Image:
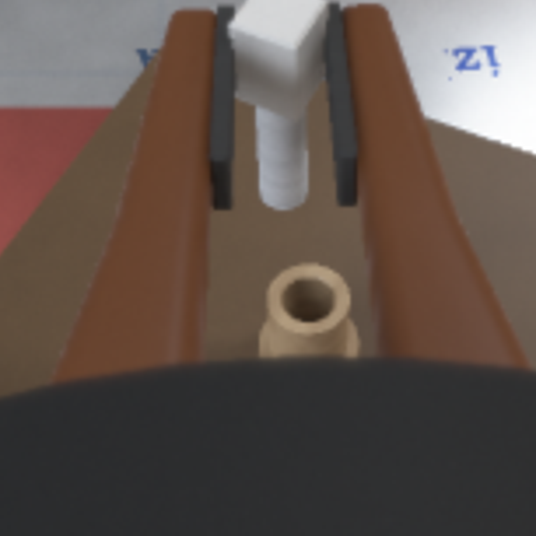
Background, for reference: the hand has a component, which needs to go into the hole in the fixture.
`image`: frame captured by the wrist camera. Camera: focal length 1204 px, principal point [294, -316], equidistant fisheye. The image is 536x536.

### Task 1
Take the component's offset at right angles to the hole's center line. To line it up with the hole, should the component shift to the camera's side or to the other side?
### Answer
the camera's side

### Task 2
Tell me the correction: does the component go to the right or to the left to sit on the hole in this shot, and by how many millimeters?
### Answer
To the right, 3.6 millimeters

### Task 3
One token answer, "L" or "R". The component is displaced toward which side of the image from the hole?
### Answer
L

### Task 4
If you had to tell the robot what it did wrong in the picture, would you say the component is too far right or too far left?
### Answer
I'd say it's too far left.
